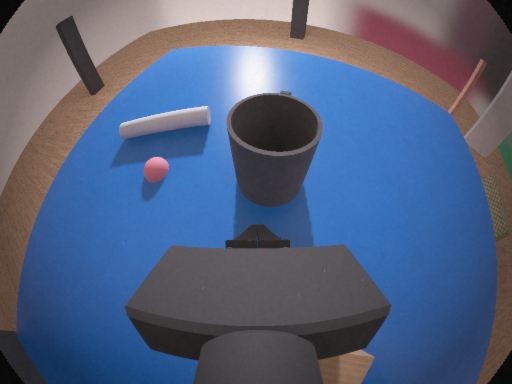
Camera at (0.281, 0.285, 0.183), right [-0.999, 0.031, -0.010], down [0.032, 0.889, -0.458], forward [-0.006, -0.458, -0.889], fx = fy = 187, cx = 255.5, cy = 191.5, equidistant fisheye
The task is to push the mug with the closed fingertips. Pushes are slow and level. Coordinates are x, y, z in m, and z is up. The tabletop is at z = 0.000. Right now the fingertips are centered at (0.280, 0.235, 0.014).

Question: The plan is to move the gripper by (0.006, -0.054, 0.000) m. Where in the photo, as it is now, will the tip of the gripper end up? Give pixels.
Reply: (250, 177)

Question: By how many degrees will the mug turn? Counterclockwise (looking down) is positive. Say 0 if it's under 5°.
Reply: -17
